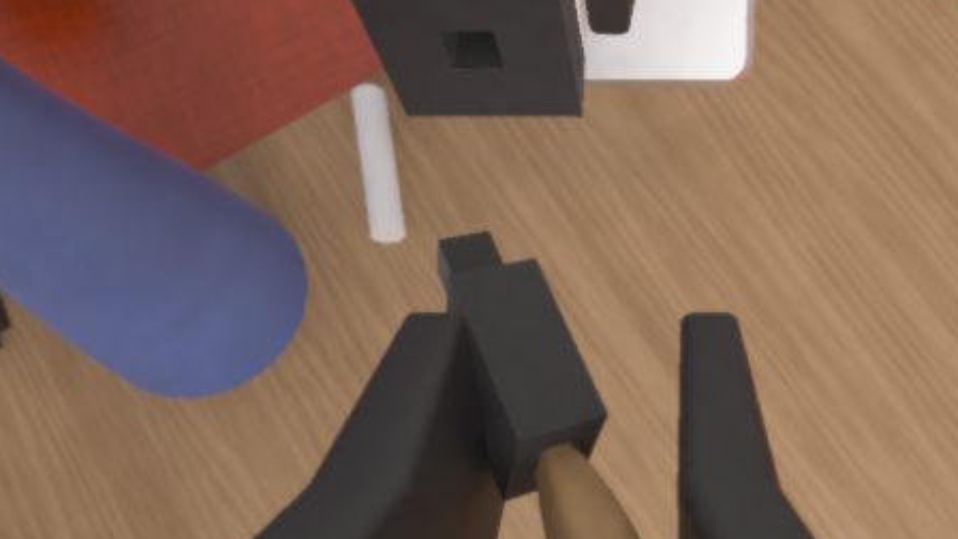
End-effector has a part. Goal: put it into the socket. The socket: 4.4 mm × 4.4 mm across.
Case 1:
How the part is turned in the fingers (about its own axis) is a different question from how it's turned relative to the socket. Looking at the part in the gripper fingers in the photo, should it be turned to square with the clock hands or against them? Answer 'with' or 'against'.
against
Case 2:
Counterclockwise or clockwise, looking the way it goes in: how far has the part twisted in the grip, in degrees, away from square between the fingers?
clockwise, 18 degrees
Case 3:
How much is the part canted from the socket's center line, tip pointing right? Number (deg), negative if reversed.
-24
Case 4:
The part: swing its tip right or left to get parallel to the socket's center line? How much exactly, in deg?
right, 24°
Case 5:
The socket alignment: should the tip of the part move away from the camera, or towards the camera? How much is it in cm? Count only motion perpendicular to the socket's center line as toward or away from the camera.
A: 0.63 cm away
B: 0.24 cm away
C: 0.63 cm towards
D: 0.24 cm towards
D
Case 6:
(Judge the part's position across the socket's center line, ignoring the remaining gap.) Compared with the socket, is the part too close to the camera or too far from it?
Too far
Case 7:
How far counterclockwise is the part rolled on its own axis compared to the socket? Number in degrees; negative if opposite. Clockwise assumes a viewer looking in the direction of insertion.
-18
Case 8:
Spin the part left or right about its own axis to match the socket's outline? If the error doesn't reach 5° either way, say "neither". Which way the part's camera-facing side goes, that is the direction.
left
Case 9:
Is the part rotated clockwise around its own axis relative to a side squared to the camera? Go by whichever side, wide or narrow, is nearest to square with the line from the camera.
yes
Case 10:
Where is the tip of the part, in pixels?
(462, 250)
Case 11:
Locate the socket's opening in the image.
(472, 51)
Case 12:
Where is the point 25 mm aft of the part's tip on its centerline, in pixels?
(579, 520)
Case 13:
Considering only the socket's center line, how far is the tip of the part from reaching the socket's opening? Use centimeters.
1.81 cm
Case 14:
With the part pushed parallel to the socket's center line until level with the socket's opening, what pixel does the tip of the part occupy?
(480, 73)
